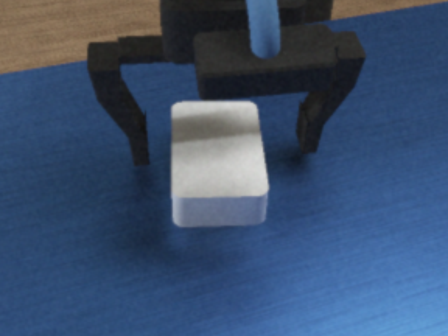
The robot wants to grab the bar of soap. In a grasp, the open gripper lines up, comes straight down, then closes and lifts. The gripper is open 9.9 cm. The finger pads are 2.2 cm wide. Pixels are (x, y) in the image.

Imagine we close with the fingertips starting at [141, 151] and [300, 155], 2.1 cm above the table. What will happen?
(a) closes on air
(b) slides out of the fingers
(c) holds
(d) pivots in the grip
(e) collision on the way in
c
